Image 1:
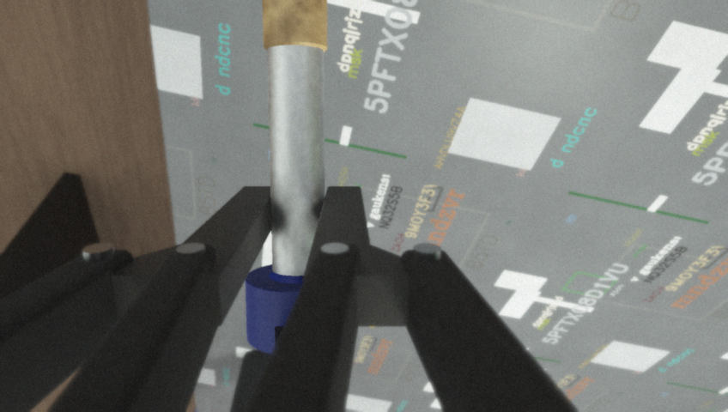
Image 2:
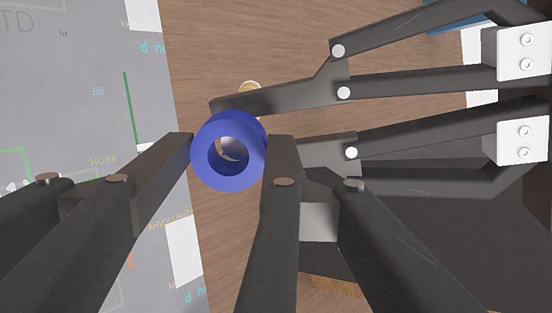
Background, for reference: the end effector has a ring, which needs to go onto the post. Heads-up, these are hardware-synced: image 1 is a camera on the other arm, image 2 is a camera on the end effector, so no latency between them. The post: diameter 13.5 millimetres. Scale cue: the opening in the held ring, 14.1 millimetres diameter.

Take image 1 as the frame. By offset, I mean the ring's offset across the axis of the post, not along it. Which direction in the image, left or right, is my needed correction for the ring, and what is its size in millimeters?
Right, 0.7 mm

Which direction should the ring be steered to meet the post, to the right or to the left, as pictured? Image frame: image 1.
It should be steered to the right.

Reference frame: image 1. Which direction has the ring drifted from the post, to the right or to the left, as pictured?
It has drifted to the left.

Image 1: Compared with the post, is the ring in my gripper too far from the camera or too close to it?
It's too far from the camera.

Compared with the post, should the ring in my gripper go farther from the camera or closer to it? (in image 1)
It should go closer to the camera.

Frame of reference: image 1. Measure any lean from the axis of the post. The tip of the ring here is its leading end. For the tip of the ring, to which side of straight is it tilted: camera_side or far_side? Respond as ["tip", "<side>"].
["tip", "camera_side"]

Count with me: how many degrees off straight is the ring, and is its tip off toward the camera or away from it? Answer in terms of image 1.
2 degrees, toward the camera.

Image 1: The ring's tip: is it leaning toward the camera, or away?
toward
